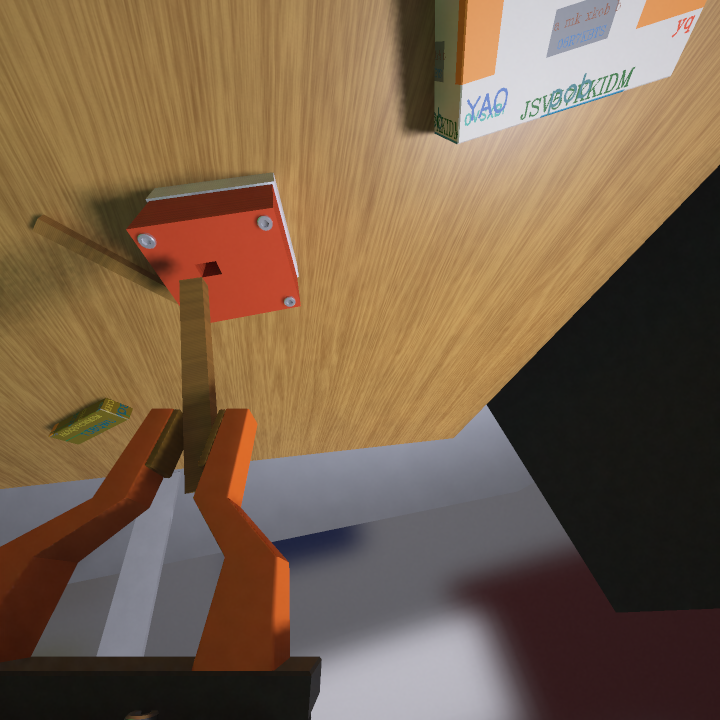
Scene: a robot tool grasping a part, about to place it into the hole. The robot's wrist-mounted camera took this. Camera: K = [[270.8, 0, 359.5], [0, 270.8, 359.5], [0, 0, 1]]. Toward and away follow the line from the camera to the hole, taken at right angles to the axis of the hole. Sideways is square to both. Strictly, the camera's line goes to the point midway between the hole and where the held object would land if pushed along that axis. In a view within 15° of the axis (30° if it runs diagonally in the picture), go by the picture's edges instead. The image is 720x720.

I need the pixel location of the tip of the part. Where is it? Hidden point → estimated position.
[194, 283]
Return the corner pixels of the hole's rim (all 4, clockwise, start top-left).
[194, 264], [215, 261], [222, 274], [201, 277]
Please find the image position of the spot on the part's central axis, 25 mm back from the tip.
[196, 333]
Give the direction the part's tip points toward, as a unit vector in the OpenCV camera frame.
[-0.26, -0.90, 0.35]
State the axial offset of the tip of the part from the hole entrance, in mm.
22.9
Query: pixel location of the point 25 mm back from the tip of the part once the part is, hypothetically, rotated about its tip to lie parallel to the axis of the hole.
[182, 319]
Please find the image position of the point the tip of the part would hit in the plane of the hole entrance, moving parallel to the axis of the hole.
[202, 257]
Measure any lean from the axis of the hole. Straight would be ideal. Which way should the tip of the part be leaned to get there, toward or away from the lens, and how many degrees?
Away from the lens, 14.7°
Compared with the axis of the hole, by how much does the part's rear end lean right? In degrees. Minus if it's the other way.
13.4
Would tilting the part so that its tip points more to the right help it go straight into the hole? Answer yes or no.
yes
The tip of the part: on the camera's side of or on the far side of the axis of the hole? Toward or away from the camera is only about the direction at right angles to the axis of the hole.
camera's side
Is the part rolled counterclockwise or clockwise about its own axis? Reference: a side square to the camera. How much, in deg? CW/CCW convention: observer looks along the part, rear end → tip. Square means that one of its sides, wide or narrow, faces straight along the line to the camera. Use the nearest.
22.7° counterclockwise
